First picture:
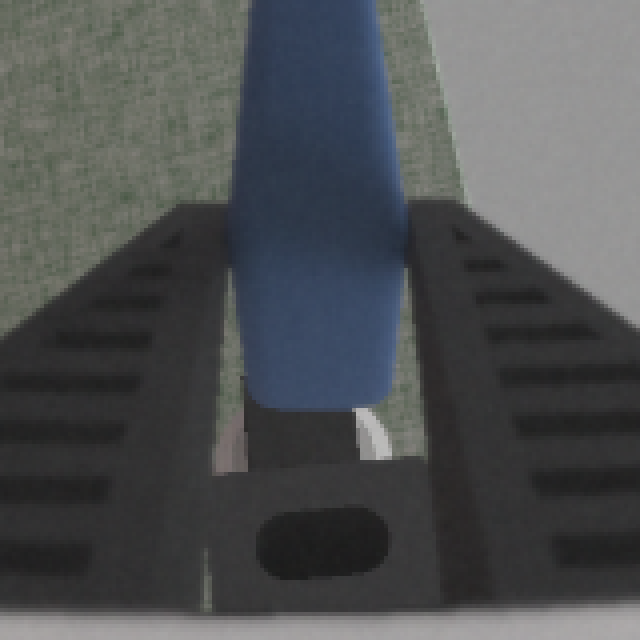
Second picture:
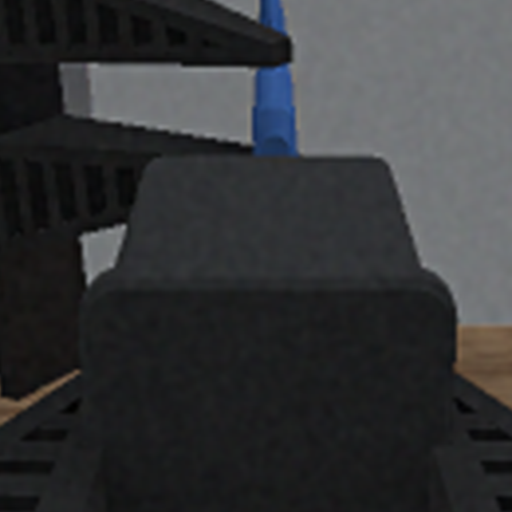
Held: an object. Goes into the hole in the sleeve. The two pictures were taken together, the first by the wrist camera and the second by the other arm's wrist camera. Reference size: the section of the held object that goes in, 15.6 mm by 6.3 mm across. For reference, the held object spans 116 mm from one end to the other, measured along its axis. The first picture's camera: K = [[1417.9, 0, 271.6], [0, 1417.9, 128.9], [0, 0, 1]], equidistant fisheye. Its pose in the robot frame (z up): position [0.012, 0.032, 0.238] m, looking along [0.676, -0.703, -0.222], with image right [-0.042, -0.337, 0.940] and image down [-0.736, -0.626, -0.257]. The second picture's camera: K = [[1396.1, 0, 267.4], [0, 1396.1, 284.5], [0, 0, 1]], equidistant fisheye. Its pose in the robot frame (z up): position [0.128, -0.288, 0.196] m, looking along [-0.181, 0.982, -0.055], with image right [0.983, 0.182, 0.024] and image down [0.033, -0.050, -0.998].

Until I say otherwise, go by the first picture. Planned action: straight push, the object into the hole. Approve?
No. Twist the object 5° counterclockwise, as seen from its rear end. Then push it straight in.
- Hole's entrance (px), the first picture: [322, 543]
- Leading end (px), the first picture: [319, 394]
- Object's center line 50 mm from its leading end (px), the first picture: [315, 159]
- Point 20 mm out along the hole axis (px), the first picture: [322, 503]
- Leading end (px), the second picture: [276, 167]
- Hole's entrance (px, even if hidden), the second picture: [267, 316]
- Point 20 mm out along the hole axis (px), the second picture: [267, 253]
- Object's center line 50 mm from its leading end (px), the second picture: [274, 92]
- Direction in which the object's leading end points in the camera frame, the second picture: [0.00, 0.34, -0.94]
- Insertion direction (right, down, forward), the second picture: [0.00, 0.34, -0.94]
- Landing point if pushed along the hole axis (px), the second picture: [280, 316]
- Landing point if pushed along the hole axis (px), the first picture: [321, 535]
